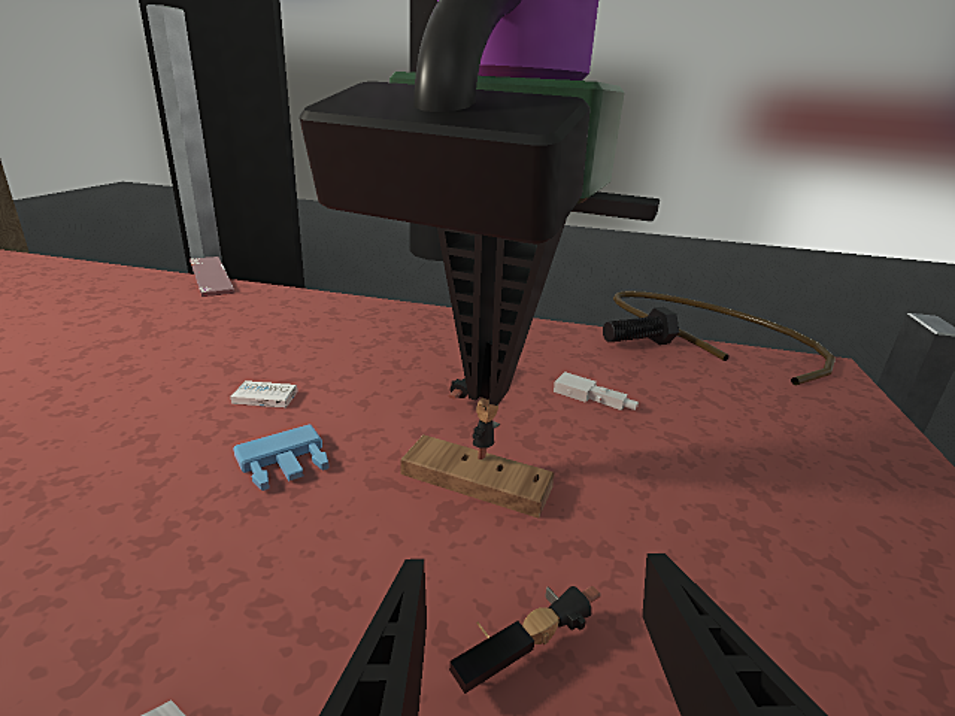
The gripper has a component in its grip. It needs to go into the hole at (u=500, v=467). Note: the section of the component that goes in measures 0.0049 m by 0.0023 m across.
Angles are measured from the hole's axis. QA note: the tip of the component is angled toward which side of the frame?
Left

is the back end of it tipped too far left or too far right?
right

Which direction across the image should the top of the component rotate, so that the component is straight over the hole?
Left

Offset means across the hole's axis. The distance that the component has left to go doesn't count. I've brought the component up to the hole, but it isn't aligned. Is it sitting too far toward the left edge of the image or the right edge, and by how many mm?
The left edge, 8.9 mm

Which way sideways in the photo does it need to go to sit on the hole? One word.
right

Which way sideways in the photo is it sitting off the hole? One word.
left

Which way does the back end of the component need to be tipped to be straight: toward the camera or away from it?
The back end needs to be tipped toward the camera.

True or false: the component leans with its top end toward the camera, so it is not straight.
False

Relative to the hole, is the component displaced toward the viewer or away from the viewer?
Away from the viewer

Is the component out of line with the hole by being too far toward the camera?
No
